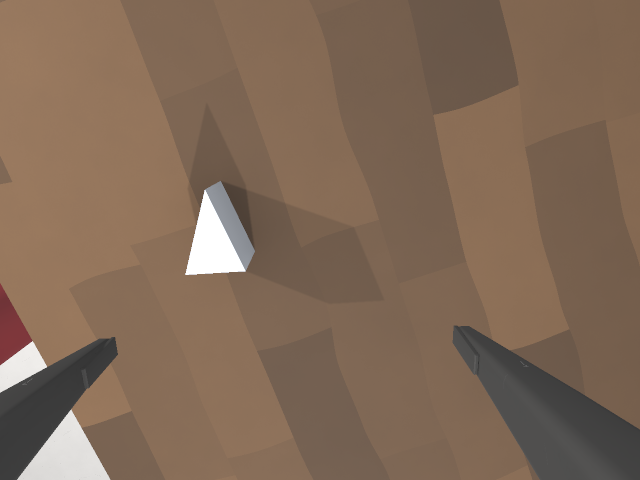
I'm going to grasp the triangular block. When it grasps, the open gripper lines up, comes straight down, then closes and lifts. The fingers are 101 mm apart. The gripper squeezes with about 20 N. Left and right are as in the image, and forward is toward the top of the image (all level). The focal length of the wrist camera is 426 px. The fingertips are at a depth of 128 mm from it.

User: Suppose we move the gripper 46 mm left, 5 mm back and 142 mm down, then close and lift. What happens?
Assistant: It's held firmly, and lifts cleanly.

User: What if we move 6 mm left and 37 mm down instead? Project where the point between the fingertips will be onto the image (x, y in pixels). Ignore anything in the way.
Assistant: (275, 294)

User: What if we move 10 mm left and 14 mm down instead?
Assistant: (257, 320)

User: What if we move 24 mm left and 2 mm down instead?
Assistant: (205, 337)

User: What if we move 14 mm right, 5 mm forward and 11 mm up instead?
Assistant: (334, 341)

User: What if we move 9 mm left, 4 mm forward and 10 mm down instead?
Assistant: (259, 312)

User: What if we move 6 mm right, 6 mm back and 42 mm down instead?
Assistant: (306, 303)

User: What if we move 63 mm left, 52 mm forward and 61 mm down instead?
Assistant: (137, 154)

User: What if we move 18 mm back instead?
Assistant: (286, 391)
